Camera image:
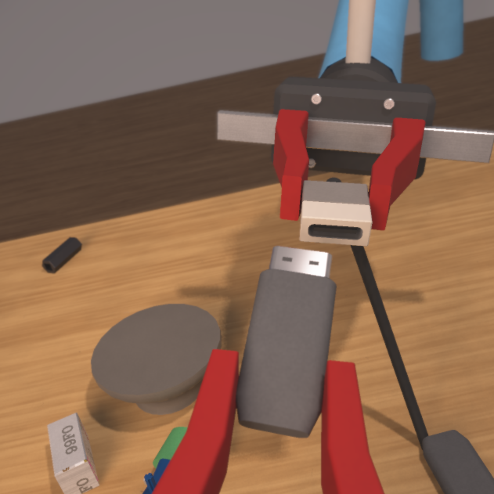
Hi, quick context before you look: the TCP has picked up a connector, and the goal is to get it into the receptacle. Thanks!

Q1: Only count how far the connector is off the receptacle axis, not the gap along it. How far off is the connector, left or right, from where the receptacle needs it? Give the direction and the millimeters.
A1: 9.6 mm left
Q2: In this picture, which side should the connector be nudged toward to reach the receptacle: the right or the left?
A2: It should be nudged toward the right.
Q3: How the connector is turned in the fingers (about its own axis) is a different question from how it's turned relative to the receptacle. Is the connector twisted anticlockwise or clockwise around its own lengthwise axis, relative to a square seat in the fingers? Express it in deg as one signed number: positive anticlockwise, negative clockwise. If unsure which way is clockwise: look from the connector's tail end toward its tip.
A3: 1
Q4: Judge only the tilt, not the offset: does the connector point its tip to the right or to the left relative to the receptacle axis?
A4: right
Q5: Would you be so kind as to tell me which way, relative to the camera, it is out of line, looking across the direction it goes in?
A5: Toward the camera
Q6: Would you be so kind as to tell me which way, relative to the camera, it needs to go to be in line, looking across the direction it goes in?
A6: Away from the camera
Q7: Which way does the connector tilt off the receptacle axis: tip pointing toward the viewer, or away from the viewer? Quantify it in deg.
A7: 21° toward
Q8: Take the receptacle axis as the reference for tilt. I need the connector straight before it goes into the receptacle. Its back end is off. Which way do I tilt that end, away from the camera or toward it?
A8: Toward the camera.
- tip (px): (302, 253)
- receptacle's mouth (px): (335, 232)
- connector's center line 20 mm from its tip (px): (291, 317)
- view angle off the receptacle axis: 34°
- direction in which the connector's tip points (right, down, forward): [0.20, -0.83, 0.52]
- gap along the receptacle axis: 20.9 mm
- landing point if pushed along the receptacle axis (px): (304, 213)
